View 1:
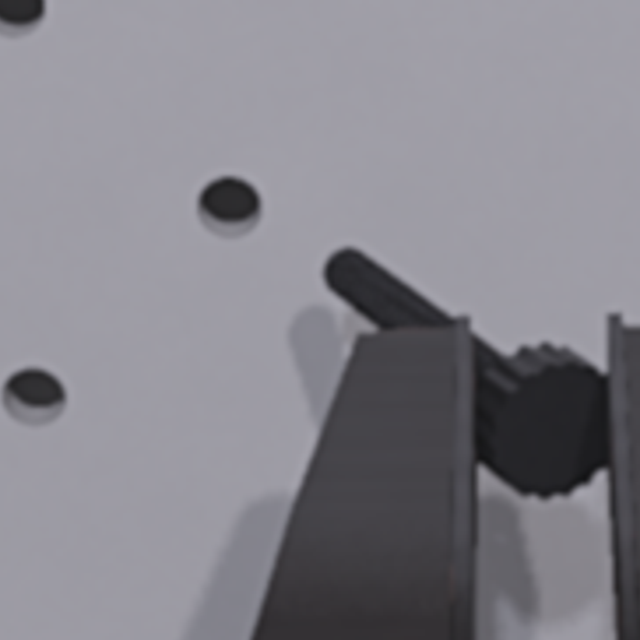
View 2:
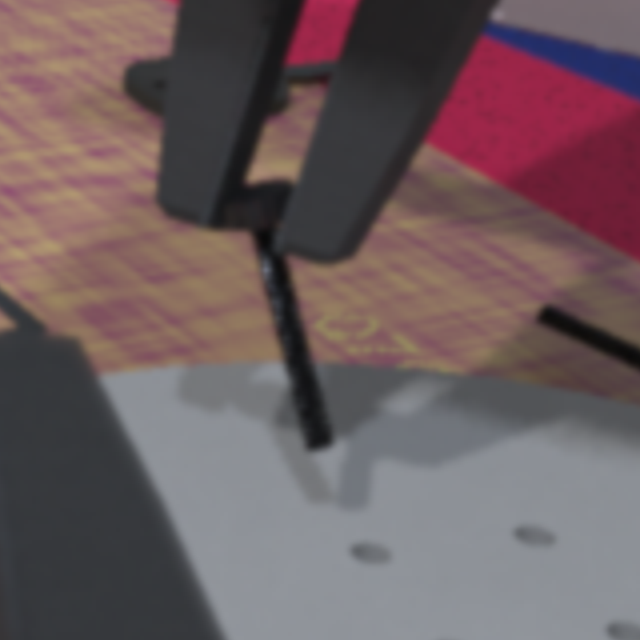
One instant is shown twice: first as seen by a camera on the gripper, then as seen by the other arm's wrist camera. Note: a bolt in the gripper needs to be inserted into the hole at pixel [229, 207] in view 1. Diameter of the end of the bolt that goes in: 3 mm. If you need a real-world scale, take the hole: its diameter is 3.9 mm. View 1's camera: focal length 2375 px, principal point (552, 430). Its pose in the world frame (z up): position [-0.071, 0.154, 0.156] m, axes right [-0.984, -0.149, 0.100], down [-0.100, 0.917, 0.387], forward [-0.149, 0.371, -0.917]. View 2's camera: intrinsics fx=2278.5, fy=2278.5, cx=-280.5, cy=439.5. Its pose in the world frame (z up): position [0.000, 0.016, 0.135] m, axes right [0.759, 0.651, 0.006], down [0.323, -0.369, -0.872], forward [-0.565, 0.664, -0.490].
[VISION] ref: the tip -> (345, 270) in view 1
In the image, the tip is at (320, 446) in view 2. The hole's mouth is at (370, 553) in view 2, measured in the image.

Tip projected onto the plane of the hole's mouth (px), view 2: (307, 529)
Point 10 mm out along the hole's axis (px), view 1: (225, 261)
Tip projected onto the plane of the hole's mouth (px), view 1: (341, 219)

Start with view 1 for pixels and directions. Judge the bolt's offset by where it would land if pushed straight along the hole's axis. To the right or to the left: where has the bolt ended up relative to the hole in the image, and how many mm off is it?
To the right, 6.7 mm
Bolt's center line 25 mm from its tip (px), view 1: (549, 424)

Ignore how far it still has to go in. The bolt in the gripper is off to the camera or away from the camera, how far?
Away from the camera, 0.6 mm.
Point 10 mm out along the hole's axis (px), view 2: (386, 463)

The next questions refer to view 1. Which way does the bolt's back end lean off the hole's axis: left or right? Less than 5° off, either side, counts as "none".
Right

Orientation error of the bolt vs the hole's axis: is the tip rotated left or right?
Left
